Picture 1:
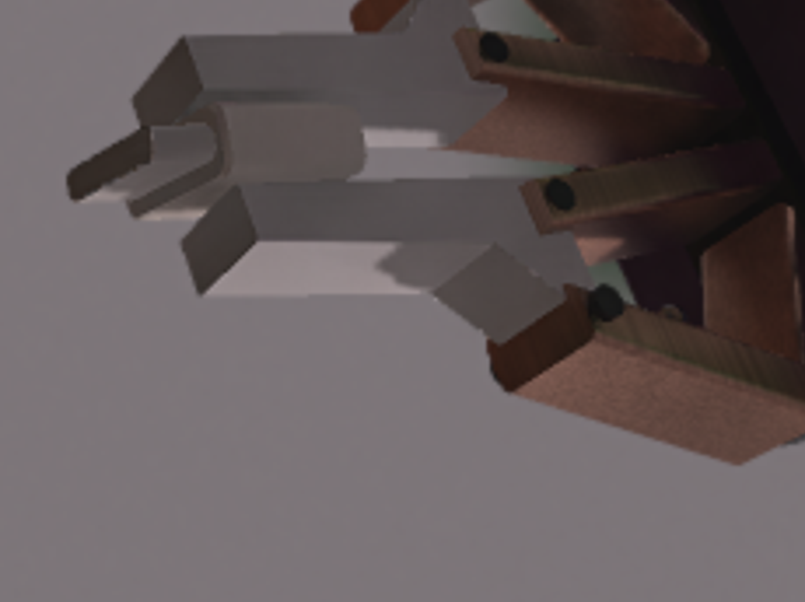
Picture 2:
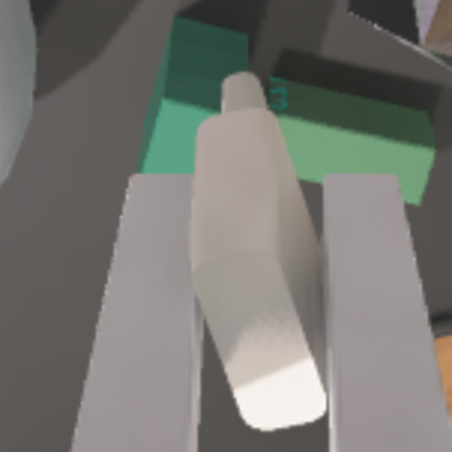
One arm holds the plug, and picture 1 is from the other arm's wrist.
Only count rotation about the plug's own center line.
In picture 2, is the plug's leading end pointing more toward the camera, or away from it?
away
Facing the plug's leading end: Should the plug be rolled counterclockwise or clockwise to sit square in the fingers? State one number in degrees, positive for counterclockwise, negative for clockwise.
+15
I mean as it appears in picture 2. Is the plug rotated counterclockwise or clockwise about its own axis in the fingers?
counterclockwise
